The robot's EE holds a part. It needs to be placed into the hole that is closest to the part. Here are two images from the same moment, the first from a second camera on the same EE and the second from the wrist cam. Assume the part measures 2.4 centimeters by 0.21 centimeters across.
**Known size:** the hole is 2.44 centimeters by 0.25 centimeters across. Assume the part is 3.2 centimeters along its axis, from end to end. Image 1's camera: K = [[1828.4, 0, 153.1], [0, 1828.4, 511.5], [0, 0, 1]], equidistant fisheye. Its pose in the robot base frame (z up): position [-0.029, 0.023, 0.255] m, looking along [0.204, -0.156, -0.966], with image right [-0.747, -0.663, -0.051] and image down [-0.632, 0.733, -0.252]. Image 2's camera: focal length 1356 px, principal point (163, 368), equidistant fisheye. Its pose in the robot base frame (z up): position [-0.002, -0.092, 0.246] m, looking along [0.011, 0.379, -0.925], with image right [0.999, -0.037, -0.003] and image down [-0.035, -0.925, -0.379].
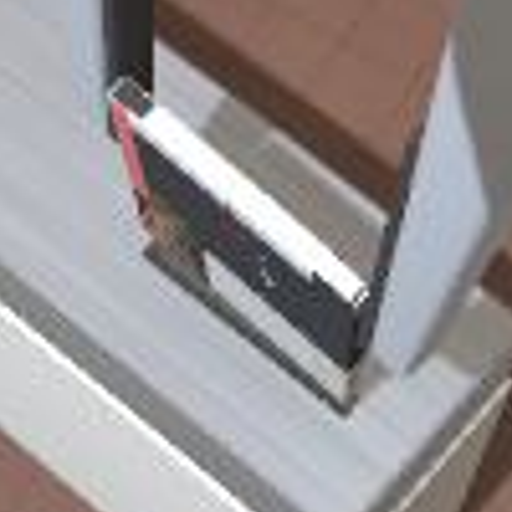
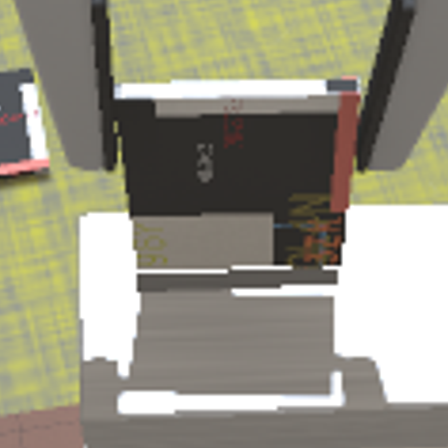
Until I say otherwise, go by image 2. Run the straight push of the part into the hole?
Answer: No. Tilt the part's tail end 3° right and 5° toward the camera, pivoting on its lower end. Turn it 2° counterclockwise, as seen from its tail end. Then guide it straight in.
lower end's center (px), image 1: (250, 305)
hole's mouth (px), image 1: (249, 325)
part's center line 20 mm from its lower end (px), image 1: (243, 238)
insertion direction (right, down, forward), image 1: [0.05, 0.25, 0.97]
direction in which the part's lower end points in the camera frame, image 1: [0.08, 0.15, 0.99]
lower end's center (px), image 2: (239, 261)
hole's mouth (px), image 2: (237, 279)
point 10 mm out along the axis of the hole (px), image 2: (241, 241)
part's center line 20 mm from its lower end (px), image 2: (238, 160)
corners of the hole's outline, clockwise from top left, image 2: (135, 273), (336, 267), (338, 285), (135, 292)
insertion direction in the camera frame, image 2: [0.00, 0.38, 0.93]
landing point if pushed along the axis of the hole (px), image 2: (237, 280)
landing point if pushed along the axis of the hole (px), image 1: (250, 325)
